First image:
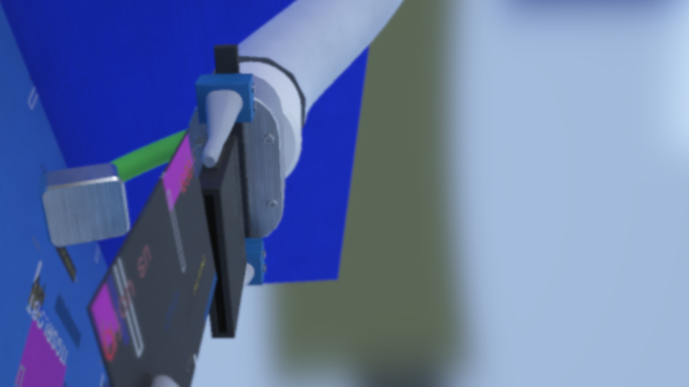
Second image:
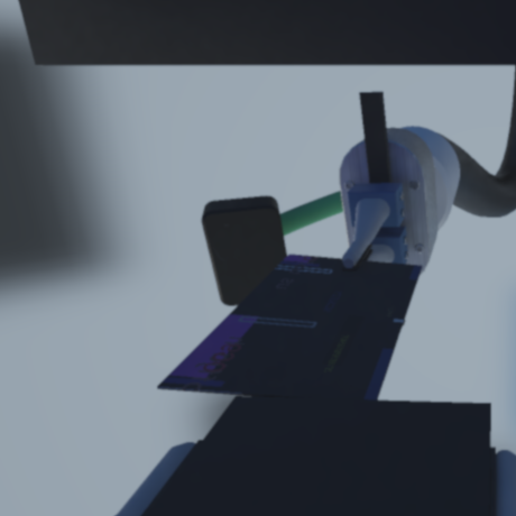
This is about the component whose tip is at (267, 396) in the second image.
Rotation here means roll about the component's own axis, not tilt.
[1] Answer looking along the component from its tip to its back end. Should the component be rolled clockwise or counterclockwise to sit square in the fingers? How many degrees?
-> 6° counterclockwise
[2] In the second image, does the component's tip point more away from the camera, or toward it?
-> Toward
